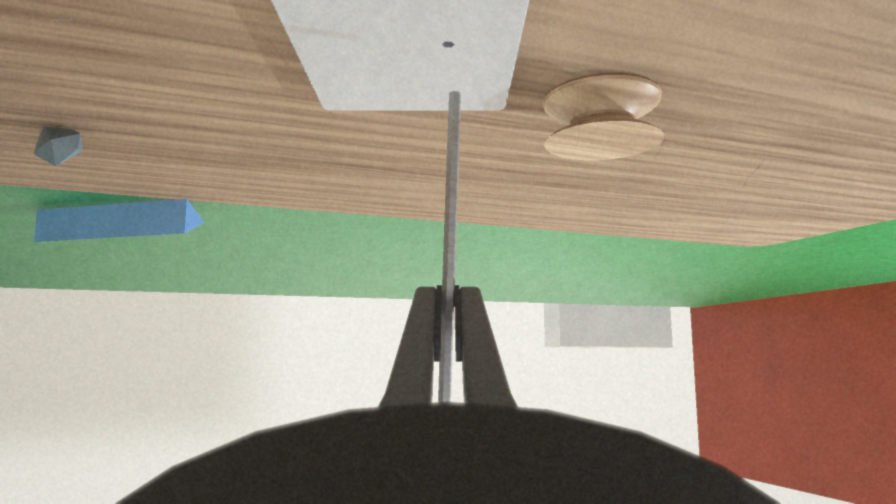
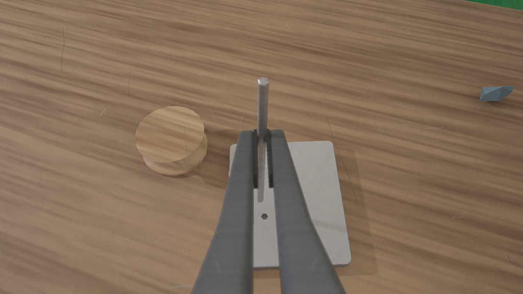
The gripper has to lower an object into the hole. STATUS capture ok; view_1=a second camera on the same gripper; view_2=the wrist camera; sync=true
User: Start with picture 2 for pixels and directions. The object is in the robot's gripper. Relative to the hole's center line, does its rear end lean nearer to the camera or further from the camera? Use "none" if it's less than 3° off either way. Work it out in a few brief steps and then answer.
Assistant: If it were straight, the object would be seen about 25° from end-on
It's seen about 23° from end-on
Its rear end leans 25 - 23 = 2° nearer to the camera, so its leading end points further from the camera
Answer: none

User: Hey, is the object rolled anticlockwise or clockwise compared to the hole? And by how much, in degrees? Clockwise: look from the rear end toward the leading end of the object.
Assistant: Unclear from this view: probably between 47° clockwise and 9° clockwise. I'd look again from closer, or from another side.

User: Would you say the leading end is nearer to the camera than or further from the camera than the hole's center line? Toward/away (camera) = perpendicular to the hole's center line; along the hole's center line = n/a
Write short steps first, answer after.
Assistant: Picture 2: leading end at x=260, y=200, hole at x=264, y=216
Picture 1: leading end at x=455, y=92, hole at x=448, y=44
Let g be the gap along the axis, d the offset away from picture 2's camera, and s the offset to the right in picture 2
s ≈ -1.7 mm
In picture 2 it looks 7.6 mm out along the axis: 0.38 g + 0.93 d + 0.01 s = 7.6
In picture 1 it looks 11.6 mm out along the axis: 0.89 g + 0.46 d + 0.01 s = 11.6
Solving: g = 11.2 mm, d = 3.6 mm
Answer: further

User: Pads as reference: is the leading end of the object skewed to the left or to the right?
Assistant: left
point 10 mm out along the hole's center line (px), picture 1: x=448, y=82
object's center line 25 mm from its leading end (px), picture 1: x=451, y=188
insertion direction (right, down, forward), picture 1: [0.00, -0.99, 0.17]
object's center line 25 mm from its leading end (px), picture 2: x=260, y=175
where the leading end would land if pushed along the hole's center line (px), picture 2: x=260, y=209
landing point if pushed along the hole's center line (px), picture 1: x=454, y=51
